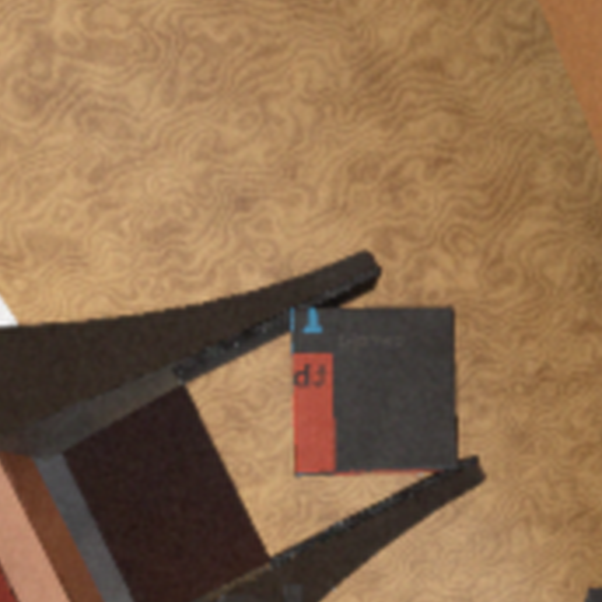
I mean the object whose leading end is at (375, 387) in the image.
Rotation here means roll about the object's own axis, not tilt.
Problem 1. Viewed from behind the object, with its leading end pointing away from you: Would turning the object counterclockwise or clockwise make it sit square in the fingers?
clockwise

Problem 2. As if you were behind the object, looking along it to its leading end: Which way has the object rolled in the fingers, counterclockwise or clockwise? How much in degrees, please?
25 degrees counterclockwise

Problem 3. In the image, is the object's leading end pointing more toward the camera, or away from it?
toward
